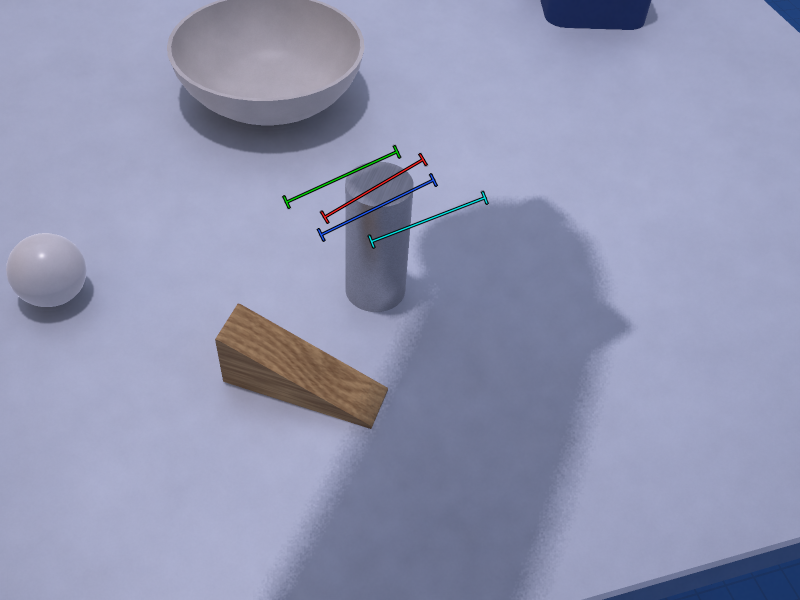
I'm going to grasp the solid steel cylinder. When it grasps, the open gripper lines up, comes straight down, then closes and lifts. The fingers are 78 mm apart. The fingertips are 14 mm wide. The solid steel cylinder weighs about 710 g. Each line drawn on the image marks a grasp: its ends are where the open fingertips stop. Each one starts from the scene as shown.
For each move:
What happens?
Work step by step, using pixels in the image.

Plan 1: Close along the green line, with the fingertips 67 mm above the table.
Open fingertips: [286, 202] and [396, 151]
Way in: clear.
Between the pads: nothing. They close 9 mm to the side of it.
Answer: The fingers miss it, and close on air.

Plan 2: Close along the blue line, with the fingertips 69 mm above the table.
Open fingertips: [321, 234] and [433, 180]
Way in: clear.
The fingers overlap it by 17 mm from their tips.
Width at the pads: 36 mm
Once gripped, the pads press on it head-on.
Weight: about 710 g
Center of mass: [377, 240], 0 mm horizontally from the middle of where it's gripped
The pads can hold that.
Answer: It's held firmly, and lifts cleanly.
